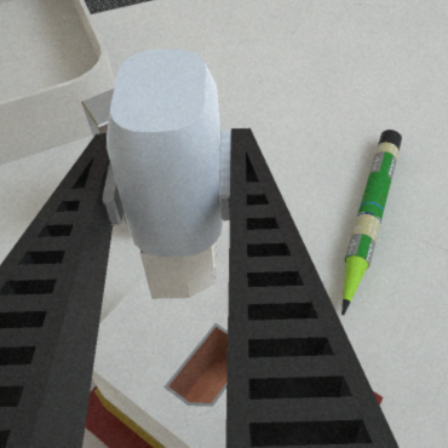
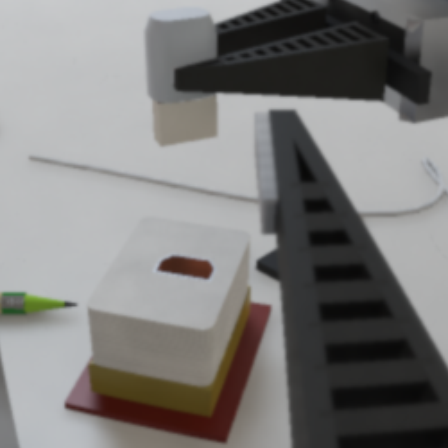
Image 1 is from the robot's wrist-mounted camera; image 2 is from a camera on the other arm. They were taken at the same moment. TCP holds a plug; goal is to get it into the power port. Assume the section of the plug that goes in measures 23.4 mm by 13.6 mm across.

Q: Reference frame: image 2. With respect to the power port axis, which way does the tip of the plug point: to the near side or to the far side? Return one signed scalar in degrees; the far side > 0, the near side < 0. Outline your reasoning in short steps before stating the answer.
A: Tip at (183, 135)
30 mm back along its center line: (181, 62)
If it were straight, that would be at (183, 63)
The difference has a component of 0.8 px to the far side
At about 0.92 px/mm, that's 0.8 / 0.92 = 0.9 mm
Its top leans asin(0.9 / 30) = 2° that way, so its tip points to the near side
Answer: -2

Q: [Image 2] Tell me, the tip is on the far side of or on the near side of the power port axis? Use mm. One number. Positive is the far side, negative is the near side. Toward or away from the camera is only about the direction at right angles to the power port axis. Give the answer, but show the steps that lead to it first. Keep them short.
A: Image 2: tip at (183, 135), power port at (186, 266)
Image 1: tip at (186, 253), power port at (210, 367)
Let g be the gap along the axis, d the offset away from image 2's camera, and s the offset to the right in image 2
s ≈ -0.9 mm
In image 2 it looks 50.9 mm out along the axis: 0.82 g + 0.57 d = 50.9
In image 1 it looks 0.7 mm across the axis (right is positive): 0.83 d - 0.57 s = 0.7
Solving: g = 61.9 mm, d = 0.2 mm
Answer: 0.2

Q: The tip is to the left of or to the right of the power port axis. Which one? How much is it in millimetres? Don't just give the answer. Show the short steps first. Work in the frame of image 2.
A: Tip at (183, 135), power port at (186, 266)
Gap along the axis ≈ 62.0 mm
Pushed straight in, it lands at (184, 266)
Its miss has a component of 2.1 px left
Scale that way ≈ 2.33 px/mm
Offset = 2.1 / 2.33 = 0.9 mm
Answer: Left, 0.9 mm

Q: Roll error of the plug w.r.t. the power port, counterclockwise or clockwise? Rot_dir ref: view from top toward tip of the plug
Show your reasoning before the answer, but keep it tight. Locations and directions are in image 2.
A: Across its tip, its midline runs from (155, 140) to (211, 130)
Matched to the power port, that would run from (155, 133) to (212, 138)
So it's rolled about 37° counterclockwise
Answer: Counterclockwise
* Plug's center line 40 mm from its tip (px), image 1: (166, 127)
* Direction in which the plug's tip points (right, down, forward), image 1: [0.01, 0.68, 0.73]
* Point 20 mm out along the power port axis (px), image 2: (186, 227)
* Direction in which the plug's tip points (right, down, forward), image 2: [0.02, 0.90, 0.43]
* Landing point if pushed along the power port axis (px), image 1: (212, 365)
